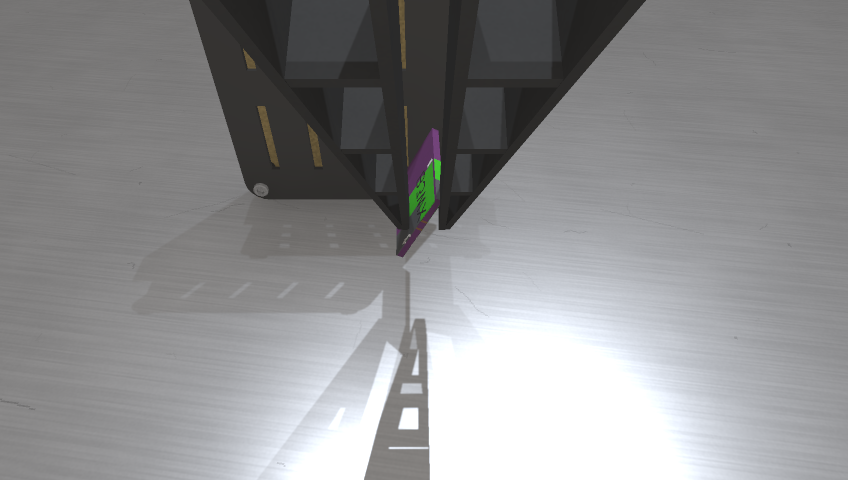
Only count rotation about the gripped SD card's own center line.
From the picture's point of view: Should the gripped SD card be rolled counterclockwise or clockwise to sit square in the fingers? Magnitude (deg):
27° counterclockwise
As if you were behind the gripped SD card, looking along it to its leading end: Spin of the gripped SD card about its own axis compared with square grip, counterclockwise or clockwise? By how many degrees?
27° clockwise
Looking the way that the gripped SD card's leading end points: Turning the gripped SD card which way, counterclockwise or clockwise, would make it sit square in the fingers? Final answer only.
counterclockwise
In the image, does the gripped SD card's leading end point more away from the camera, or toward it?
away
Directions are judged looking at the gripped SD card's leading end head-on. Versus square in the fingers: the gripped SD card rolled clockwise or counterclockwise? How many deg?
27° counterclockwise
